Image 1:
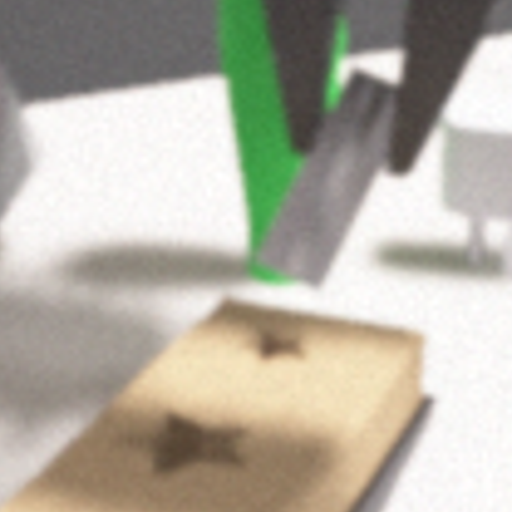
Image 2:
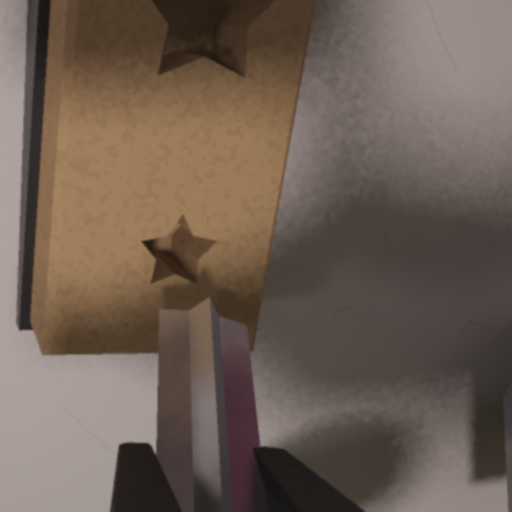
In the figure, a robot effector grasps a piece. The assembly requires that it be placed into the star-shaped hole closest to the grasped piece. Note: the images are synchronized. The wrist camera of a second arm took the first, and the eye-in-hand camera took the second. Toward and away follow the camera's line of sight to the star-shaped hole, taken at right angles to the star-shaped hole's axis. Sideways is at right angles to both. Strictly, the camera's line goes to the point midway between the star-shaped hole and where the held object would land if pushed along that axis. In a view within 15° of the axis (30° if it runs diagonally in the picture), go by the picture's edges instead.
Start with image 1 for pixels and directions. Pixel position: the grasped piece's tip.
(289, 277)
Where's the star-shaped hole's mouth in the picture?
(274, 347)
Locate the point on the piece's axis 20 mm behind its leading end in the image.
(333, 189)
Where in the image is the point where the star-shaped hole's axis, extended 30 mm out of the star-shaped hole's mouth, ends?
(280, 204)
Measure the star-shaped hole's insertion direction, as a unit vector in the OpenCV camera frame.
[-0.05, 0.93, 0.36]
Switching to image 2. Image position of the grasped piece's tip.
(199, 325)
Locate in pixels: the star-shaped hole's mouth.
(177, 253)
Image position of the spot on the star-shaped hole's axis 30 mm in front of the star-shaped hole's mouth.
(256, 330)
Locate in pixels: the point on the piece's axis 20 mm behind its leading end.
(203, 423)
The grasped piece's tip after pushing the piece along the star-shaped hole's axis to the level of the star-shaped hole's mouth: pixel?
(175, 297)
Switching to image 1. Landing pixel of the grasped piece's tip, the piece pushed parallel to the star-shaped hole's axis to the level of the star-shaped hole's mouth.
(287, 329)
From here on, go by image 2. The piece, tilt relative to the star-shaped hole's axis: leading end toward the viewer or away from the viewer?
toward
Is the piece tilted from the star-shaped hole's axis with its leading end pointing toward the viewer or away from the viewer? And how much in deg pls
toward, 4°
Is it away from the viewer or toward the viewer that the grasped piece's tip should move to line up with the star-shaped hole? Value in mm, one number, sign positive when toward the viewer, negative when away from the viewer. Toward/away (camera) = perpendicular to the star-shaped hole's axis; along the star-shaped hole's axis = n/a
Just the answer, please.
7.4
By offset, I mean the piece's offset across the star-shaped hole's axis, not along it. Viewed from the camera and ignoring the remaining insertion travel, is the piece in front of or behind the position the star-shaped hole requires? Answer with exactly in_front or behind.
behind
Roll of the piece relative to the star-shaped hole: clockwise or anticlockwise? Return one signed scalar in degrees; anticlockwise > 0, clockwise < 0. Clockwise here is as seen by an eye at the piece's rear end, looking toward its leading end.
0
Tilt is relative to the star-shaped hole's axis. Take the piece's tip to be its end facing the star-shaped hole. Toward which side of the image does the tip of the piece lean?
Right
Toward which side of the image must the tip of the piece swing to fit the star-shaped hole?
Left
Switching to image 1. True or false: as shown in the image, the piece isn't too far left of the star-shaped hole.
True
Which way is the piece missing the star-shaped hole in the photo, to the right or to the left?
It's missing it to the right.
